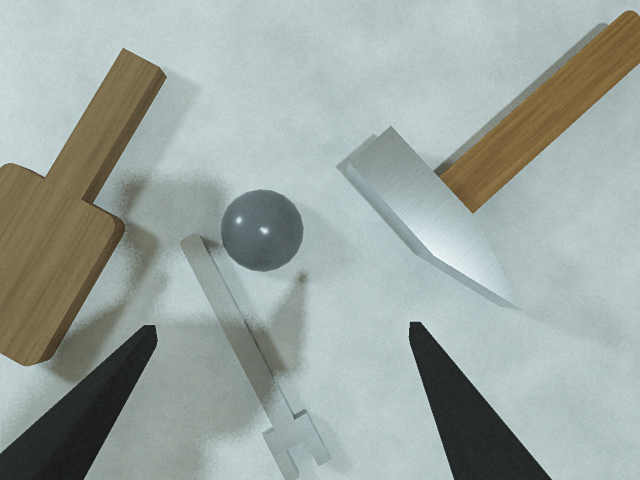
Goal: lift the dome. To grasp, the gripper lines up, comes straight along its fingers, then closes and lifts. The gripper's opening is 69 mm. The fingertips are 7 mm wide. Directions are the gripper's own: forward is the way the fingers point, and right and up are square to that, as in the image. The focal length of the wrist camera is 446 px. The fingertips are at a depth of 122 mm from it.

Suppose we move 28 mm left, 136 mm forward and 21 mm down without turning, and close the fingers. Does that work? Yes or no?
No

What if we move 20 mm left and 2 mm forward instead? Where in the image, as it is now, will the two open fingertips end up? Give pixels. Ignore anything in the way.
(88, 330) and (337, 326)

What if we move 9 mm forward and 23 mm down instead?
(176, 382) and (399, 379)
